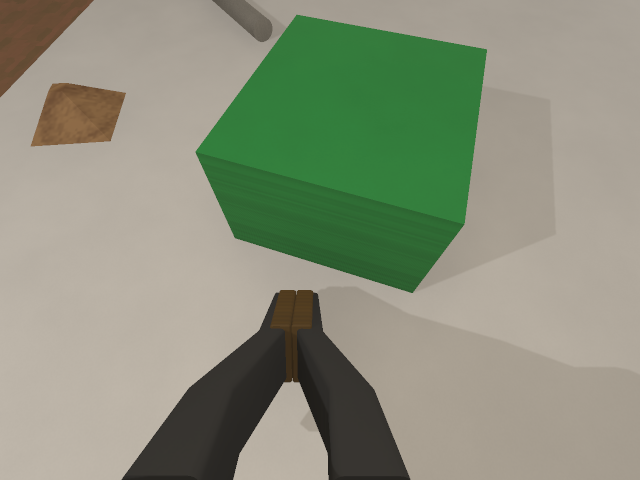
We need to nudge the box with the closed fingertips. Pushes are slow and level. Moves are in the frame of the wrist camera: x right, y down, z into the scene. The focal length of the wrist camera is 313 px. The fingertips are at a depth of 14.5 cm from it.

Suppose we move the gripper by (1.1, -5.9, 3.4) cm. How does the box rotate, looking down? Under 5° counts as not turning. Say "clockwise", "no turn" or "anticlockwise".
clockwise

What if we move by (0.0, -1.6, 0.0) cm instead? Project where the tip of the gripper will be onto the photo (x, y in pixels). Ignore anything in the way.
(296, 281)
